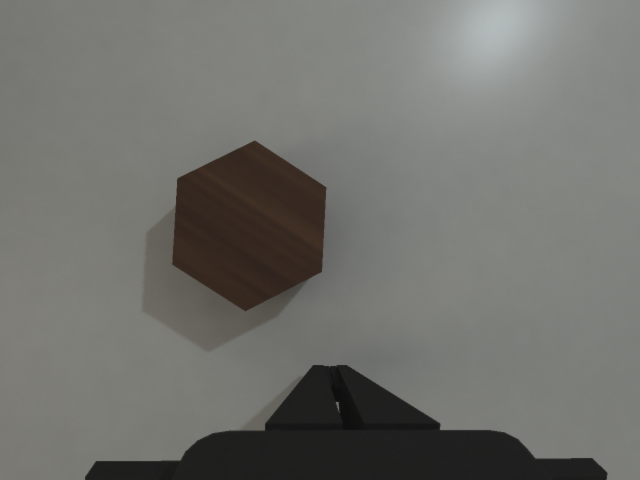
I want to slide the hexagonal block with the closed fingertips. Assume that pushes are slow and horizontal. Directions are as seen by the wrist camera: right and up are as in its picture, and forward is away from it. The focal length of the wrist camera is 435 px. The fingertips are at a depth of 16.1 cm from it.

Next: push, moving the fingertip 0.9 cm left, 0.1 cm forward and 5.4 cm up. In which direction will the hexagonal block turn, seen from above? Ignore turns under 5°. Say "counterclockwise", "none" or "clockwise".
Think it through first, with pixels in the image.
The push goes from (329, 372) to (305, 226).
In the image, it goes mostly up.
The center of mass is at (253, 227).
The push's line passes right of the center of mass.
Pushing up, right of the center of mass, turns it counterclockwise.
Answer: counterclockwise

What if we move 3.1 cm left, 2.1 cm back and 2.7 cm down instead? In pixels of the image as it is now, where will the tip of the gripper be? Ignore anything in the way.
(234, 478)

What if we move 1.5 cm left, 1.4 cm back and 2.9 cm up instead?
(285, 299)
